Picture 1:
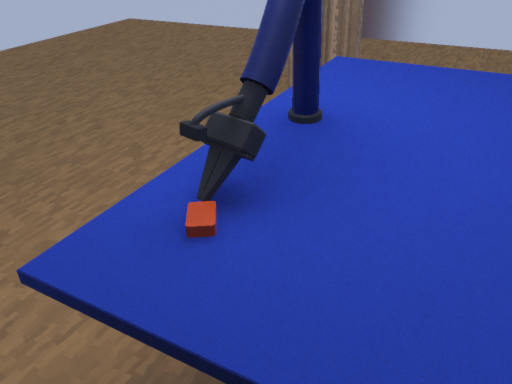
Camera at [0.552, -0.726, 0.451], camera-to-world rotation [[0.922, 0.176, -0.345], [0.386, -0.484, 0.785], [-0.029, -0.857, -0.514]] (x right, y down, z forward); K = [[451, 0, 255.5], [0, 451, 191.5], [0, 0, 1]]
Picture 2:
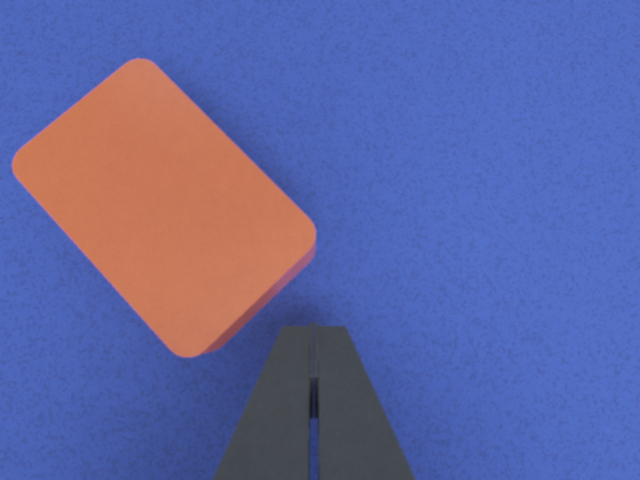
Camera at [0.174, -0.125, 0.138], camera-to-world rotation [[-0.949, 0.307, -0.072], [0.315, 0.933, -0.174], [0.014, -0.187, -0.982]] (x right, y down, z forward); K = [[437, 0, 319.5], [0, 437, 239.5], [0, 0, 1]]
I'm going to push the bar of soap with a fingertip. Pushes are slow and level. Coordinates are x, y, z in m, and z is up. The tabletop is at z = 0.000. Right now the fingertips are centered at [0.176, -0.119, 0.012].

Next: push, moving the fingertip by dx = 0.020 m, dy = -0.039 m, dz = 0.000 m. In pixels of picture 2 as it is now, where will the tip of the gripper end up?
[209, 234]

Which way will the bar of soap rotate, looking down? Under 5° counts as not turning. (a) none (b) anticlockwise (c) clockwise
a
